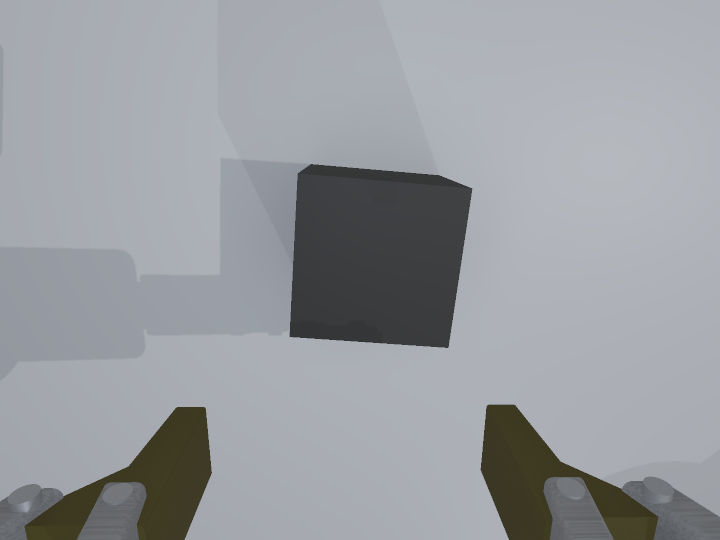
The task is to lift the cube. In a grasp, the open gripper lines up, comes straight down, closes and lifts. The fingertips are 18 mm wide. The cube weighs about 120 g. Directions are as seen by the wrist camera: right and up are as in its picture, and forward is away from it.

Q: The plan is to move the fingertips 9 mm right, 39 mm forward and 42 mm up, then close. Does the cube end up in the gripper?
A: Yes.

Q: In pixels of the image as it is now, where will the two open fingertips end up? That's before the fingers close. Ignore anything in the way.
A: (277, 263) and (479, 264)

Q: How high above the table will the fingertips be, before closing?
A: 45 mm

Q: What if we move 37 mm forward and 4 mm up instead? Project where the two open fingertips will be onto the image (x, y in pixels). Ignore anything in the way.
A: (246, 384) and (450, 383)

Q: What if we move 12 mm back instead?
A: (190, 462) and (498, 459)

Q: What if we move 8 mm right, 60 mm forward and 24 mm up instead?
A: (283, 314) and (460, 314)

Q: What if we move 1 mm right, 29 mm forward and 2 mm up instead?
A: (244, 399) and (461, 397)
